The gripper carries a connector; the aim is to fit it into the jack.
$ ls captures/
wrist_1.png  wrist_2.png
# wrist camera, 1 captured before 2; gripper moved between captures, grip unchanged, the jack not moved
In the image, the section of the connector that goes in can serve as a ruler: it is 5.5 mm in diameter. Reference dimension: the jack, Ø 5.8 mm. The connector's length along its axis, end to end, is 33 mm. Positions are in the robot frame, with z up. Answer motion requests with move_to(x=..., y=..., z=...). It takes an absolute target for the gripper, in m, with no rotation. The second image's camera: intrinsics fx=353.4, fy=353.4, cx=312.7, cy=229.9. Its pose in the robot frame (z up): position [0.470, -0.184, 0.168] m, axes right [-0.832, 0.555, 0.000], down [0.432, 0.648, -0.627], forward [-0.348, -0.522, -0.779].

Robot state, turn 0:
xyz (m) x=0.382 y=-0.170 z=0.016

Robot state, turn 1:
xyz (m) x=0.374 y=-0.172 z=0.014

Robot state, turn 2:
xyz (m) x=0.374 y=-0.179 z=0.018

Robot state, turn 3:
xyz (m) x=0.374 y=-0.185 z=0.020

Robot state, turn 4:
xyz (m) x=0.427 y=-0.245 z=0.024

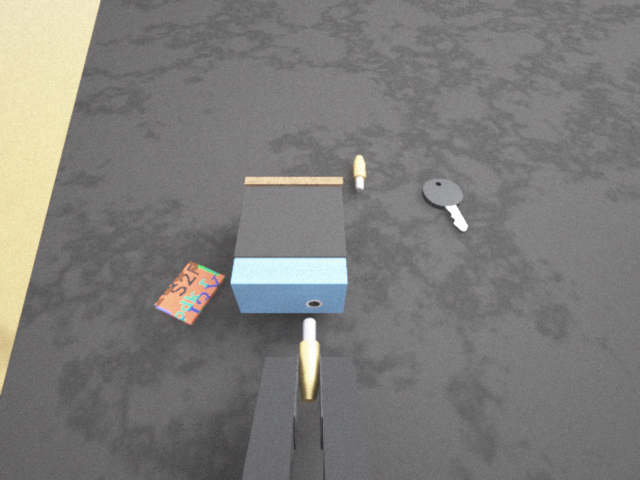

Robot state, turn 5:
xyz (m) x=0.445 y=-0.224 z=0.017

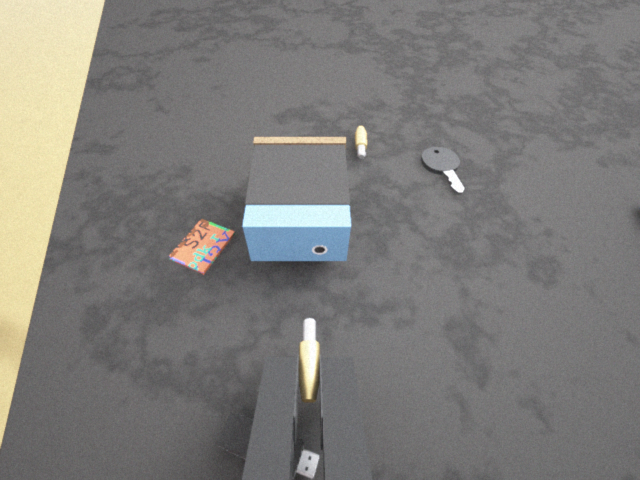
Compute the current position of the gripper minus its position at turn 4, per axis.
x=0.018 y=0.021 z=-0.007
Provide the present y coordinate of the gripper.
-0.224 m
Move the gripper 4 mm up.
move_to(x=0.445, y=-0.224, z=0.021)
